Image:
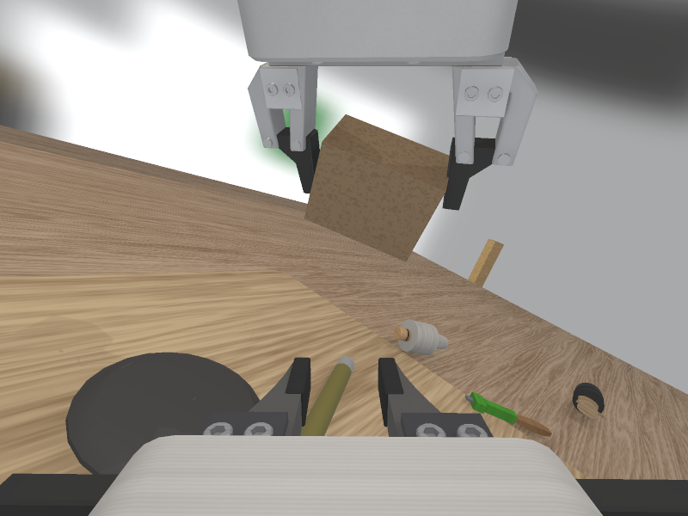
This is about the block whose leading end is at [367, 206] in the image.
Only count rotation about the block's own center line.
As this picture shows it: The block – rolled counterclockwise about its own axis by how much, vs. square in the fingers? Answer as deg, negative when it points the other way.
-19

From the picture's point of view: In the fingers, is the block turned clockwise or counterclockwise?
Clockwise

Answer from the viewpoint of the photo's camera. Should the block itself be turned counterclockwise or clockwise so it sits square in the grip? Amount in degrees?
19° counterclockwise
